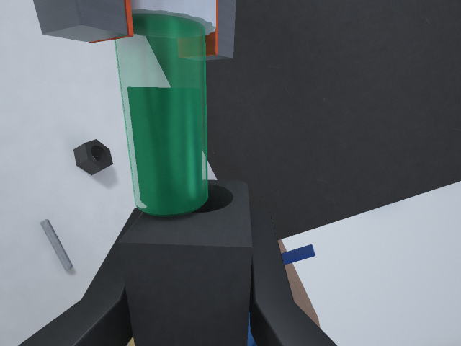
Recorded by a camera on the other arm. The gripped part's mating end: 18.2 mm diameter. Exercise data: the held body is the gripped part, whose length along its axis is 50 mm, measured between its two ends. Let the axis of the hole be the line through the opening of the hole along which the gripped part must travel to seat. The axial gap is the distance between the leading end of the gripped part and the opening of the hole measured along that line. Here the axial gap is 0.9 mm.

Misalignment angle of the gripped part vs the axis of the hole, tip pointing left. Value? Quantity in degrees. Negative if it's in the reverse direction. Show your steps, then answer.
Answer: Tip at (172, 200)
30 mm back along its center line: (164, 75)
If it were straight, that would be at (164, 75)
The difference has a component of 0.0 px left
At about 4.76 px/mm, that's 0.0 / 4.76 = 0.0 mm
Its tail end leans asin(0.0 / 30) = 0° that way
Final answer: 0
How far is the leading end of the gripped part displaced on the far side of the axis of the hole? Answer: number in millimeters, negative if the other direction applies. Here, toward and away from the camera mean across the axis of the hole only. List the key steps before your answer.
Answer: Tip at (172, 200), hole at (199, 196)
Gap along the axis ≈ 0.9 mm
Pushed straight in, it lands at (173, 204)
Its miss has a component of 5.8 px towards the camera
Scale that way ≈ 1.6 px/mm
Offset = 5.8 / 1.6 = 3.6 mm
Final answer: -3.6
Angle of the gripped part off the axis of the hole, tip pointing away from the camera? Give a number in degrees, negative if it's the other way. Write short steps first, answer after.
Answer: If it were straight, the gripped part would be seen about 65° from end-on
It's seen about 65° from end-on
Its tail end leans 65 - 65 = 0°
Final answer: 0
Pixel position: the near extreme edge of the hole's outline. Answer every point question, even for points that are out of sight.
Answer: (201, 212)
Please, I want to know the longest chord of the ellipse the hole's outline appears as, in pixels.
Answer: 70 px
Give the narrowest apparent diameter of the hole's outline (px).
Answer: 29 px
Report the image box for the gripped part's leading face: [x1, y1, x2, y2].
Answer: [139, 188, 204, 216]
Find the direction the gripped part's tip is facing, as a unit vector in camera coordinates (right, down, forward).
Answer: [-0.01, 0.95, 0.33]
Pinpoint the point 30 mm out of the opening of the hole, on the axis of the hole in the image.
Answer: (195, 81)
